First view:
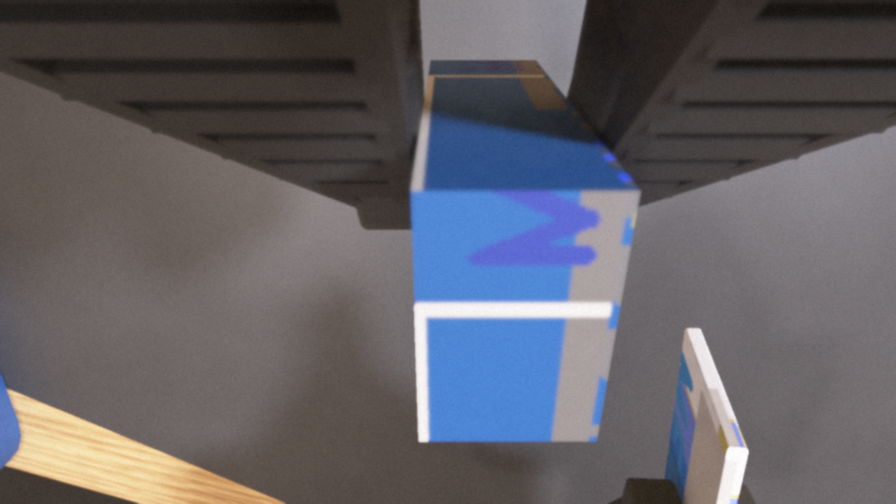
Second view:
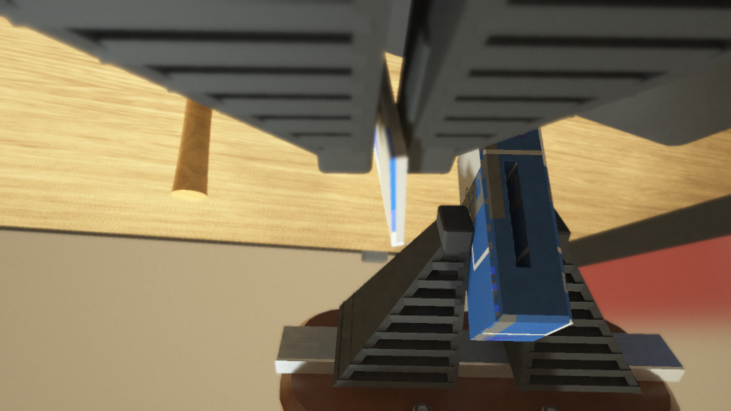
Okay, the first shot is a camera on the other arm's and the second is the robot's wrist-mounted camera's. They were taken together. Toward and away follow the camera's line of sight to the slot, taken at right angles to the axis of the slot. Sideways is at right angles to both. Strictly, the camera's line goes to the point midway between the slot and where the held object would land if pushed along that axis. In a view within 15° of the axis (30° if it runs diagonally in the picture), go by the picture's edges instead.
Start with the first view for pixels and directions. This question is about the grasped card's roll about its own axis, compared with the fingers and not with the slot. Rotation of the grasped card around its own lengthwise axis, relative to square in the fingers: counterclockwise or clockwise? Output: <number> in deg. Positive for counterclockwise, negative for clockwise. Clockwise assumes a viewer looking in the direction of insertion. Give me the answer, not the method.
8
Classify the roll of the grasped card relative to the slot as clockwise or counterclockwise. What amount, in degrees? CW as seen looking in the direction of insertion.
10° counterclockwise
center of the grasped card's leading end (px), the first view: (712, 379)
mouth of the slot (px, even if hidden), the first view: (497, 302)
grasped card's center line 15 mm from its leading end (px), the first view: (697, 463)
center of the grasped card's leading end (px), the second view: (386, 186)
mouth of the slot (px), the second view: (517, 210)
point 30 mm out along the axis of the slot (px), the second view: (577, 130)
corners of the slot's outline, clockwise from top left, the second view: (503, 160), (517, 160), (531, 267), (517, 266)
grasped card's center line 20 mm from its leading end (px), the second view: (383, 128)
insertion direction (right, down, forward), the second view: [-0.01, 0.42, 0.91]
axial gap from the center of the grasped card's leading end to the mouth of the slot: 12 mm
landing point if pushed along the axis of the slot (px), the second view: (383, 211)
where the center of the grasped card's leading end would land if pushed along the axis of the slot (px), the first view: (733, 306)
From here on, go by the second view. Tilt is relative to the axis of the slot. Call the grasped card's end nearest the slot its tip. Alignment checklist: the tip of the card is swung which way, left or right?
right
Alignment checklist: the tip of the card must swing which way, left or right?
left
